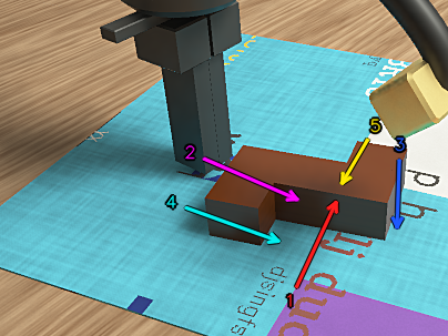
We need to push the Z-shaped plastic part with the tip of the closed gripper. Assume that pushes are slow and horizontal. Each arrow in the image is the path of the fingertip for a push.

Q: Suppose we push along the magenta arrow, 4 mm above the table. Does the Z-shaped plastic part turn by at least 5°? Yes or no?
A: No
